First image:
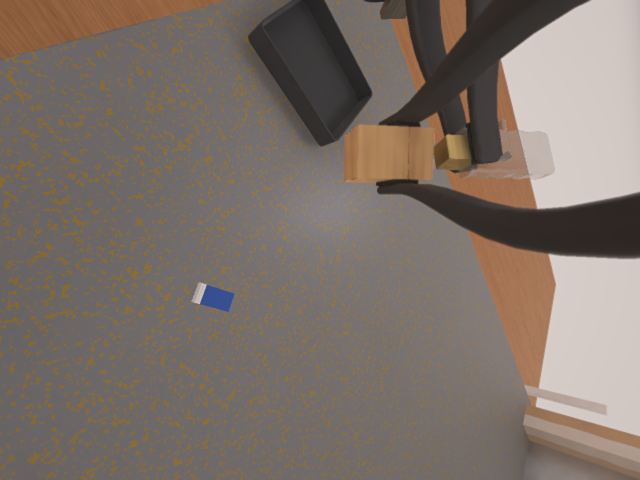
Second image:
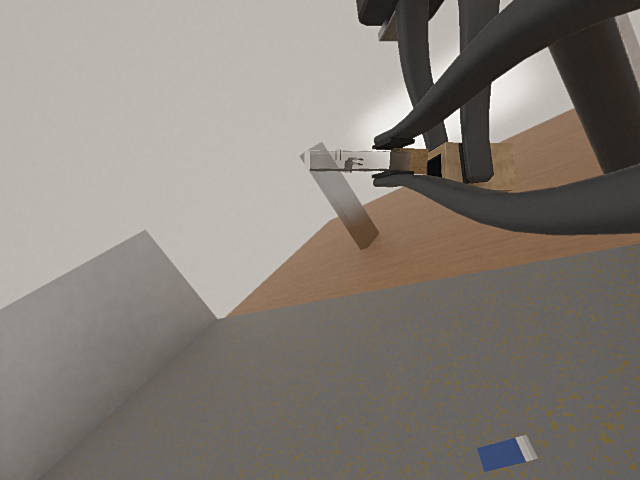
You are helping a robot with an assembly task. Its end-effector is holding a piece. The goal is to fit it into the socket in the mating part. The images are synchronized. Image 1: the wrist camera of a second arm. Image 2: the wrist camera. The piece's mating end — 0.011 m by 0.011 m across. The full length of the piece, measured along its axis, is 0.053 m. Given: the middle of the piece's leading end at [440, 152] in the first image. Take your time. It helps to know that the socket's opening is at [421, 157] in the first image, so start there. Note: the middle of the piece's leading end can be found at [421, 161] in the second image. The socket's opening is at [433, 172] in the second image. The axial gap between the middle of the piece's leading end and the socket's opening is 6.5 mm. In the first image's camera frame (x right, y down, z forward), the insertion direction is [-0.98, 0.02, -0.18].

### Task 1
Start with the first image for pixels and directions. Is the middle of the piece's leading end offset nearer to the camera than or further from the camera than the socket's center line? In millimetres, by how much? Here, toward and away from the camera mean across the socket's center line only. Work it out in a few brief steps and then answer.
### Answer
The first image: tip at [440, 152], socket at [421, 157]
The second image: tip at [421, 161], socket at [433, 172]
Let g be the gap along the axis, d the offset away from the first image's camera, and s the offset downward in the first image
s ≈ -2.5 mm
In the first image it looks 7.8 mm out along the axis: 0.88 g - 0.47 d = 7.8
In the second image it looks -5.0 mm across the axis (down is positive): 0.92 d + 0.4 s = -5.0
Solving: g = 6.5 mm, d = -4.3 mm
So: 4.3 mm nearer

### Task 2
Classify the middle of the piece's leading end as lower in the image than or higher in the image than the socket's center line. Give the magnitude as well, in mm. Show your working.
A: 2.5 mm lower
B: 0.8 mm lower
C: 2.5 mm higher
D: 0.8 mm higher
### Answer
Tip at [440, 152], socket at [421, 157]
Gap along the axis ≈ 6.5 mm
Pushed straight in, it lands at [427, 152]
Its miss has a component of 5.8 px toward the top of the picture
Scale that way ≈ 2.34 px/mm
Offset = 5.8 / 2.34 = 2.5 mm
So: C

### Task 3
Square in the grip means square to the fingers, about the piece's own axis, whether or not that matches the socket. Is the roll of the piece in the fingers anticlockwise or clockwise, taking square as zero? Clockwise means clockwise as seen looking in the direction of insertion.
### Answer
clockwise

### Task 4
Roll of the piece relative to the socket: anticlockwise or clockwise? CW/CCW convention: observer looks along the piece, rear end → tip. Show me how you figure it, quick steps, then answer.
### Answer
Across its tip, its midline runs from [439, 141] to [442, 163]
Matched to the socket, that would run from [441, 140] to [440, 164]
So it's rolled about 18° clockwise
So: clockwise
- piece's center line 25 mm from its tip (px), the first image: [491, 154]
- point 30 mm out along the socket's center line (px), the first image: [480, 159]
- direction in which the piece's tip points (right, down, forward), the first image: [-0.98, 0.02, -0.18]
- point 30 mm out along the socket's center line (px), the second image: [371, 172]
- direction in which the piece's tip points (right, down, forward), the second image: [0.99, -0.03, 0.15]
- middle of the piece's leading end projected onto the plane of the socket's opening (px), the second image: [435, 161]

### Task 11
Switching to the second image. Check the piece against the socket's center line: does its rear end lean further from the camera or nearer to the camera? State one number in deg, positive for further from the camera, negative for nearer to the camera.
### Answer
0

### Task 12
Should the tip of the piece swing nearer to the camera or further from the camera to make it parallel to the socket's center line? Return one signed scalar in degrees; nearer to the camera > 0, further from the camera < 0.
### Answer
0
